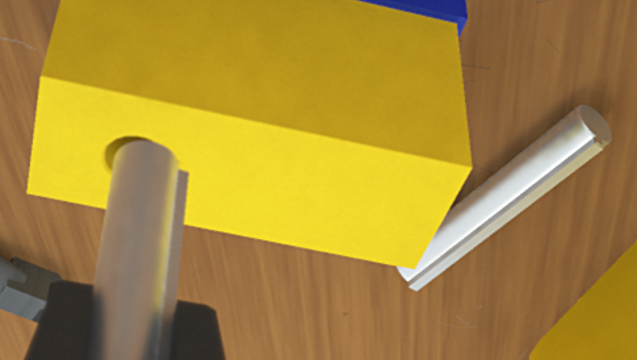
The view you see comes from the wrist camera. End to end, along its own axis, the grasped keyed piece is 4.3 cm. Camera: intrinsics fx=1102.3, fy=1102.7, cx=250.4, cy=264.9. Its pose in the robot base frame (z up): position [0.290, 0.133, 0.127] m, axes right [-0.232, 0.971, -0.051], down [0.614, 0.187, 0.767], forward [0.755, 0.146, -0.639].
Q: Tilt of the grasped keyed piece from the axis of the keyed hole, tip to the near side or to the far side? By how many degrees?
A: 0 degrees
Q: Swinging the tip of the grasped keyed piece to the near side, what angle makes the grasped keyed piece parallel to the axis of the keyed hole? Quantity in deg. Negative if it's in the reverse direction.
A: 0
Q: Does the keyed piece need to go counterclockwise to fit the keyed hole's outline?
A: Yes
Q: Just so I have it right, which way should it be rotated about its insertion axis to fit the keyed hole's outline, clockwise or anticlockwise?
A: Anticlockwise
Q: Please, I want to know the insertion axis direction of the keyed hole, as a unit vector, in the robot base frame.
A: [0.00, 0.00, -1.00]
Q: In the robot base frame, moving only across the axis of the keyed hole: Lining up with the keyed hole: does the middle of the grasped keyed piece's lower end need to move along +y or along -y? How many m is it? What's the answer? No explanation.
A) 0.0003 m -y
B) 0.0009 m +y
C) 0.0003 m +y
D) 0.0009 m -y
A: D
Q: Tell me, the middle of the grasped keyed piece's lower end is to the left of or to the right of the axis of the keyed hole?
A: right
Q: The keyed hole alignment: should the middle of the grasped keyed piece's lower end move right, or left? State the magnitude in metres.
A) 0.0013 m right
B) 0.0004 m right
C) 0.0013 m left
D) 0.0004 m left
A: C
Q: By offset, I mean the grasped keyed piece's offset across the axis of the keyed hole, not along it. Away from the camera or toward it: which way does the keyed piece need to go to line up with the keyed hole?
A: away
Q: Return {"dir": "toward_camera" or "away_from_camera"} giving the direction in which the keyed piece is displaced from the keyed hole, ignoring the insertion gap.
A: {"dir": "toward_camera"}
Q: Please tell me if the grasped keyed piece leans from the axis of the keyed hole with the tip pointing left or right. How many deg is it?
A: left, 1 degree
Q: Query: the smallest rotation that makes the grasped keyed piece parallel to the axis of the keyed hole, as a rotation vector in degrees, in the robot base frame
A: [1, 0, 0]
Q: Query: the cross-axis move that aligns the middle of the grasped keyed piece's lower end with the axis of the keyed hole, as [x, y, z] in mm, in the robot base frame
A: [9.0, -0.9, 0.0]
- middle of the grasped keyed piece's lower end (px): (146, 162)
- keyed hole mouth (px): (135, 161)
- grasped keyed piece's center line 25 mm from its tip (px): (121, 344)
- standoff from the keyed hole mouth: 0.0087 m
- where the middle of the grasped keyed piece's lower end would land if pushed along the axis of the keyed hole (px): (155, 109)
